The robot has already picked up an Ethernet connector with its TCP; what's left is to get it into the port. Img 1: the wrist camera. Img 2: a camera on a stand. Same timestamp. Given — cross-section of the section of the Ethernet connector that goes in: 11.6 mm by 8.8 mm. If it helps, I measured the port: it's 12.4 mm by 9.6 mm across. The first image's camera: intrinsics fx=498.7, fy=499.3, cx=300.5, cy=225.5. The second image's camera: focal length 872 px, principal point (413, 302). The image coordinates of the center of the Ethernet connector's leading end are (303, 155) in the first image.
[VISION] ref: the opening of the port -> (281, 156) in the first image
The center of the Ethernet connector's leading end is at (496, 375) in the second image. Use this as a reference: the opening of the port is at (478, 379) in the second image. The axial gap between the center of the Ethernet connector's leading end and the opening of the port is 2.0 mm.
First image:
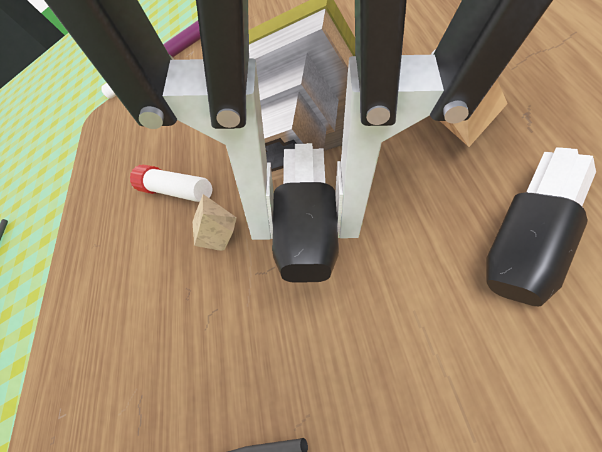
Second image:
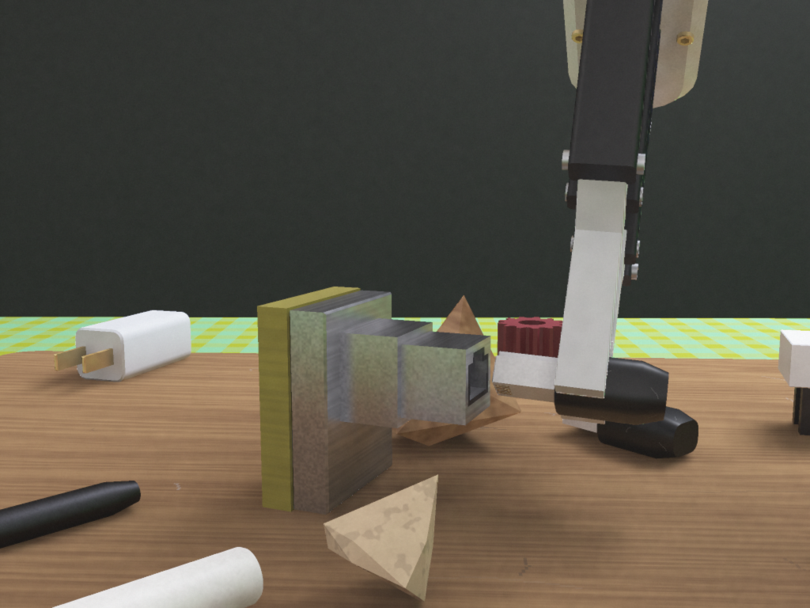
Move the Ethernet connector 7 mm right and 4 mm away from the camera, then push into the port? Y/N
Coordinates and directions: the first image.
No. That move goes the wrong way. Tilt the Ethernet connector's rear end 8° left, pivoting on its tip. Roll it 30° counterclockwise, as seen from its rear end. Move the Ethernet connector 7 mm left and 4 mm away from the camera. Then guide it straight in.
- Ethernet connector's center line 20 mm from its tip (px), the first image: (304, 210)
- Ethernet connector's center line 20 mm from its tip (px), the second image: (579, 385)
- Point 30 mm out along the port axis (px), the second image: (606, 391)
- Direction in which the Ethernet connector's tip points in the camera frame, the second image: [-0.96, -0.10, 0.26]
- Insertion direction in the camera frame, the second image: [-0.92, -0.06, 0.38]
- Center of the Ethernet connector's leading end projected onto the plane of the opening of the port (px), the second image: (488, 374)
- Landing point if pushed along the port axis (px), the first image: (304, 150)
